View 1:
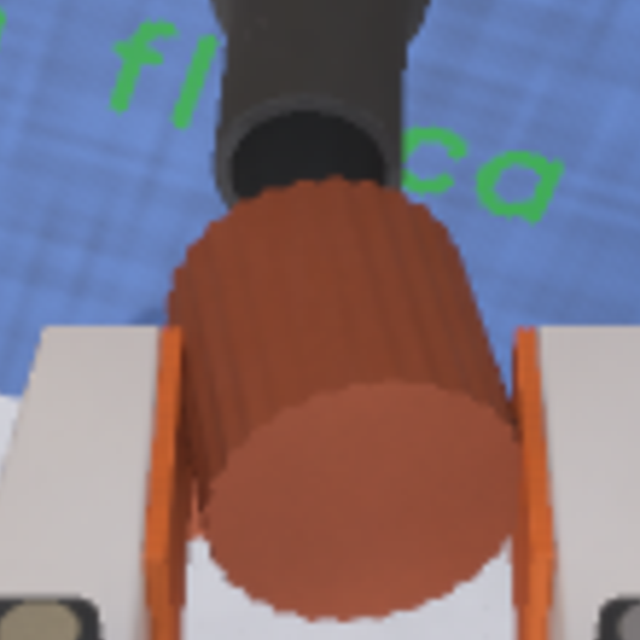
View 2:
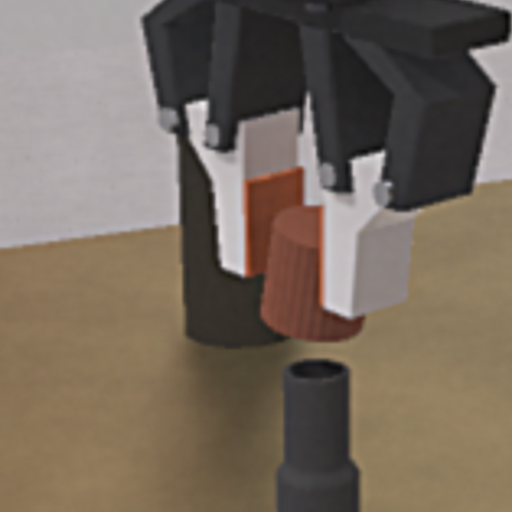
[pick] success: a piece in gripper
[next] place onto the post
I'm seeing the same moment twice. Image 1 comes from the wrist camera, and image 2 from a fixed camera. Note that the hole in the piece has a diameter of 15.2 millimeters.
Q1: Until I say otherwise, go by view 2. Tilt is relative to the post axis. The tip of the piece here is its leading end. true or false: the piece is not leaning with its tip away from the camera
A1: false

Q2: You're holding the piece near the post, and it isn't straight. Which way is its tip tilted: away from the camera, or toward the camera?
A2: away

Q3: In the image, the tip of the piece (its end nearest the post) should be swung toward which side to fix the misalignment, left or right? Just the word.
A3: right

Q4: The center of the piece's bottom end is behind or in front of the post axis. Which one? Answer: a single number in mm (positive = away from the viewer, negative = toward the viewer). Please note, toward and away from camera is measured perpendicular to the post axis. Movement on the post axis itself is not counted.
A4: -1.8

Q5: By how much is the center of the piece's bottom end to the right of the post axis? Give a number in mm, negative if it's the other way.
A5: -0.6
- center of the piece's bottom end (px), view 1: (315, 299)
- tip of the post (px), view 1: (308, 173)
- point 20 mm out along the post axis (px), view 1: (296, 364)
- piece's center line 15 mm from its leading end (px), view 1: (353, 448)
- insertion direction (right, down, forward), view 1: [0.03, -0.63, 0.78]
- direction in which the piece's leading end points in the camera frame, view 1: [-0.17, -0.60, 0.78]
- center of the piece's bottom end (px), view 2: (312, 318)
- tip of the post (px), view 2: (316, 369)
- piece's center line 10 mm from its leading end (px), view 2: (318, 274)
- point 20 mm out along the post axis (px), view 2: (314, 276)
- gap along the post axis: 11.7 mm
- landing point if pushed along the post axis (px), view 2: (313, 372)
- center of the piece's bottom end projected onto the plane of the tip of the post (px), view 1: (321, 191)

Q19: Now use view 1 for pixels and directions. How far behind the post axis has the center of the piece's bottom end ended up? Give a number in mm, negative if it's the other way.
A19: 1.6

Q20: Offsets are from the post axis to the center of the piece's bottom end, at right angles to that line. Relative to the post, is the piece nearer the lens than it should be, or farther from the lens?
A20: Farther
